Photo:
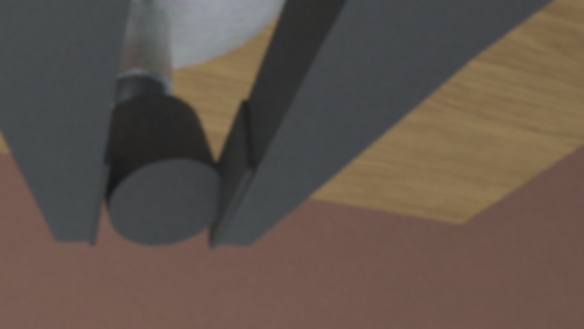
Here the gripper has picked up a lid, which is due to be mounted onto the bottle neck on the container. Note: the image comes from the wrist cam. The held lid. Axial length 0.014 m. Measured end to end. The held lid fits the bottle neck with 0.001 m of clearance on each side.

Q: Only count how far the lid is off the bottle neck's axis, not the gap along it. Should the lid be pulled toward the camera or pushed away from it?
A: pulled

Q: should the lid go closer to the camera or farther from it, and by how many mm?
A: closer to the camera, 3 mm

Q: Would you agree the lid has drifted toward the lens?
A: No

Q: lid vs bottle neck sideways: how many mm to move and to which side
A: 2 mm, left

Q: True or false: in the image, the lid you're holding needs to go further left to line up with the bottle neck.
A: True

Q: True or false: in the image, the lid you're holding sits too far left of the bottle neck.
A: False

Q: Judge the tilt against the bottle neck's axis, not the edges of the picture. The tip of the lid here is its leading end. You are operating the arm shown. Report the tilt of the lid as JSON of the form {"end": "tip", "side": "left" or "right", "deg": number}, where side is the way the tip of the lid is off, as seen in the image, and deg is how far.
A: {"end": "tip", "side": "left", "deg": 10}

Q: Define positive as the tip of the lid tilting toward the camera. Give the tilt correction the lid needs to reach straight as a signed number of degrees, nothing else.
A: 20
